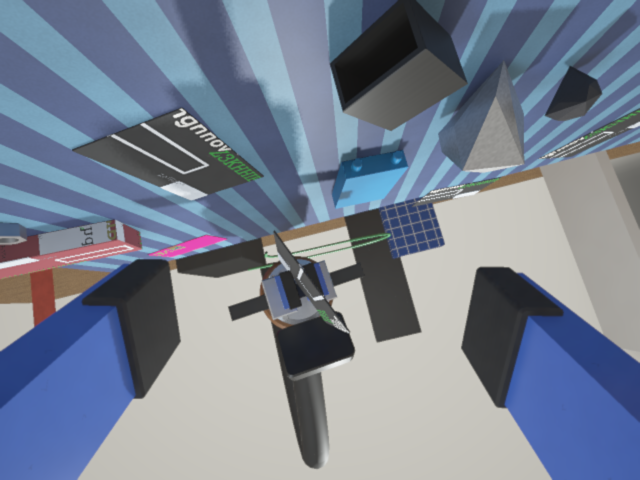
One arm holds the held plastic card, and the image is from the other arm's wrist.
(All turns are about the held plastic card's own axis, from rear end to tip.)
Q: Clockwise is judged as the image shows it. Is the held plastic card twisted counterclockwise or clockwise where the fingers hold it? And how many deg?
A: Counterclockwise, 18.5°
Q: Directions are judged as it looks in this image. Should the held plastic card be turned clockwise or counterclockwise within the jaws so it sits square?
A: Clockwise
